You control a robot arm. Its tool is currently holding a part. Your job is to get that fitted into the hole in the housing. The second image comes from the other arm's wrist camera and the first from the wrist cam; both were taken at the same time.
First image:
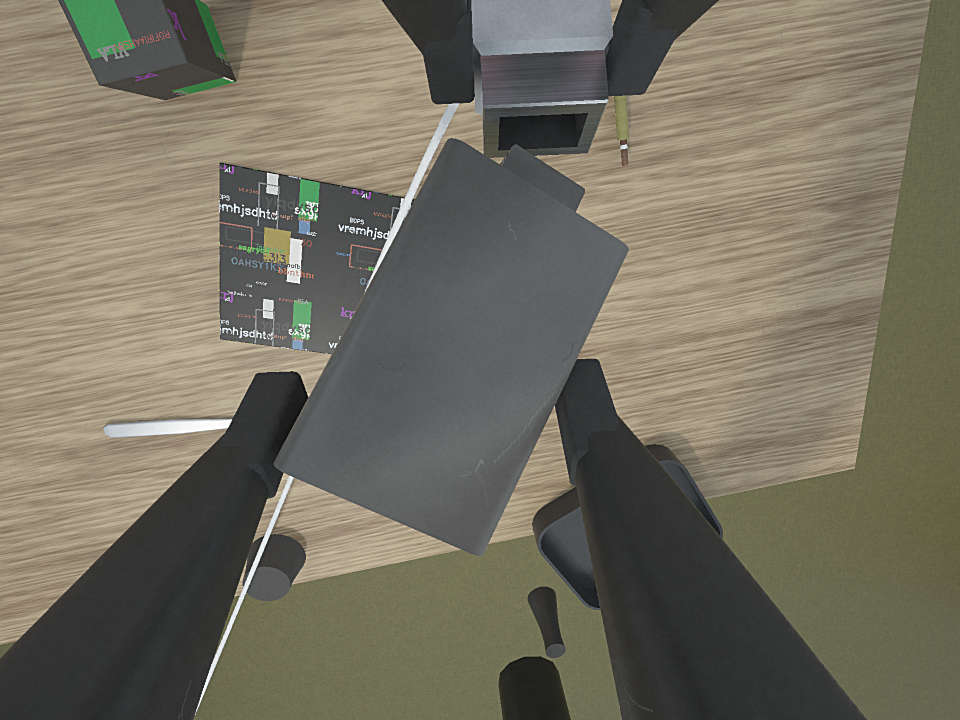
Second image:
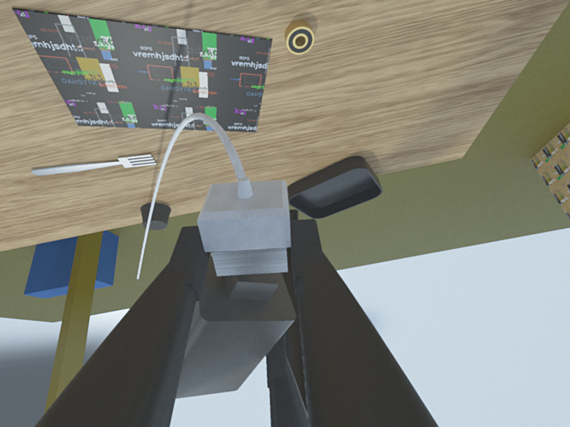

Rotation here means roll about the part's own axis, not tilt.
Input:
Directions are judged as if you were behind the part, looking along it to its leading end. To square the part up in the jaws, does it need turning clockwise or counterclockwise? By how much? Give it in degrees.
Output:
16 degrees counterclockwise
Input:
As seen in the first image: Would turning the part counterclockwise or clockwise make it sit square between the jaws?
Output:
Counterclockwise
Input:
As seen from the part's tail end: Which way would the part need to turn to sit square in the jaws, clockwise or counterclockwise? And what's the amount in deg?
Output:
16 degrees counterclockwise
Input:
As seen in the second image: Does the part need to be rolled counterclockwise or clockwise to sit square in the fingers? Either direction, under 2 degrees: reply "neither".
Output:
Clockwise
